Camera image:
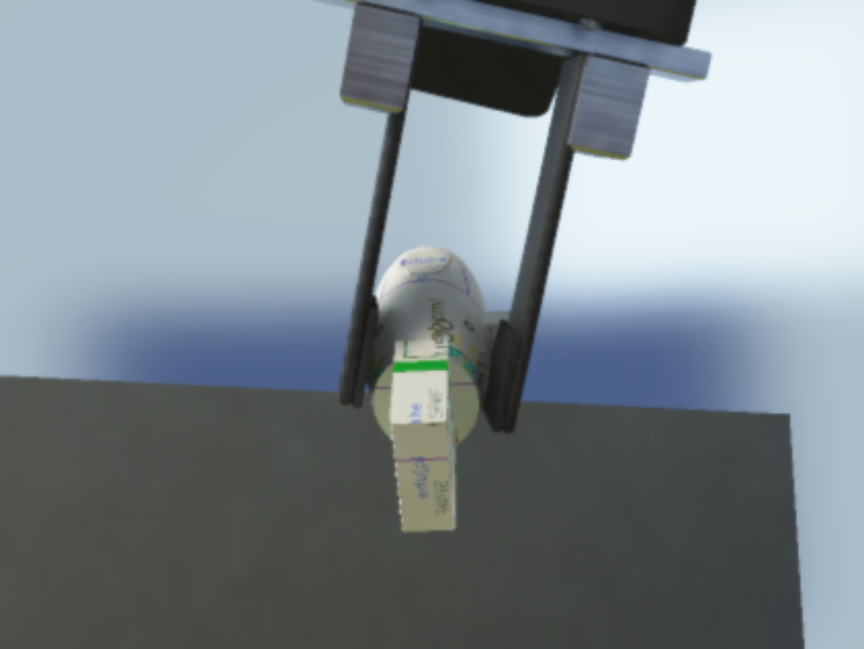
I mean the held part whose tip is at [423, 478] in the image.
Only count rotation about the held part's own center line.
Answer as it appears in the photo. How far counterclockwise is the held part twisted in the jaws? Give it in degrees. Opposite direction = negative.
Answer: 16

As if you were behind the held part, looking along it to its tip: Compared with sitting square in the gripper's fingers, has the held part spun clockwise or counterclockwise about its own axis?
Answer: clockwise

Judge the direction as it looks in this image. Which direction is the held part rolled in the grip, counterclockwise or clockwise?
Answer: counterclockwise

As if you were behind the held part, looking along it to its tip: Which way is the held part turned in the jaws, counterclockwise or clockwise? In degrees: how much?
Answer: clockwise, 16°

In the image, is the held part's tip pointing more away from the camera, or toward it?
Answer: toward
